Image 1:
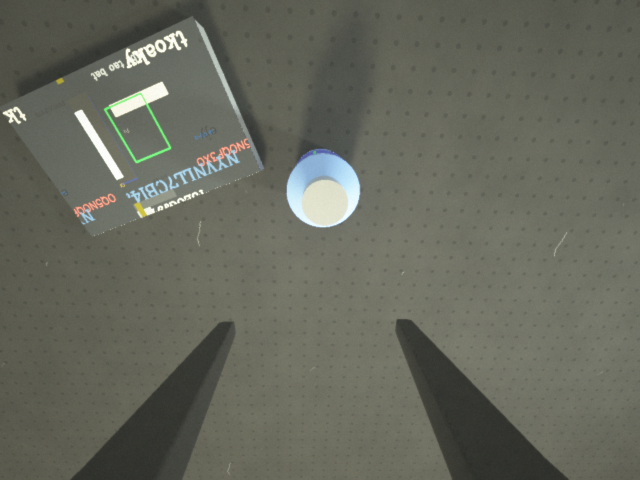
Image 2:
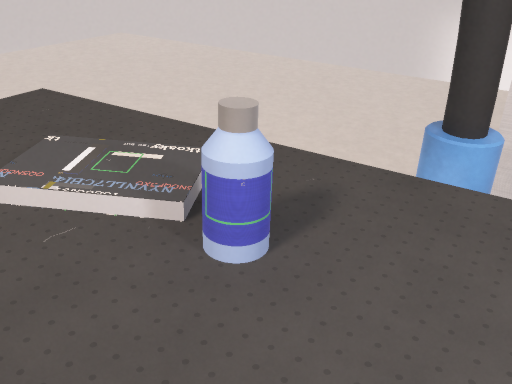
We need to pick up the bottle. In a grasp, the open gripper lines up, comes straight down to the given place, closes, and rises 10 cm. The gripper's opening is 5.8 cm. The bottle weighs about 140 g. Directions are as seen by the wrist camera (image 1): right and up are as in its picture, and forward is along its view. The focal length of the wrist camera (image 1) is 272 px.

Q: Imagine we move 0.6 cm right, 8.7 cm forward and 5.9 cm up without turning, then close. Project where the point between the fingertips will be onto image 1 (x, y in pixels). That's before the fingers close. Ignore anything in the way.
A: [326, 199]

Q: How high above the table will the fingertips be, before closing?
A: 9.2 cm

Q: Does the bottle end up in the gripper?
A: Yes

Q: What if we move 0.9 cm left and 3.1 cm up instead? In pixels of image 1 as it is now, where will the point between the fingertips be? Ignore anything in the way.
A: [290, 241]

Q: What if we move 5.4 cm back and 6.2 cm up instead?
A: [310, 52]
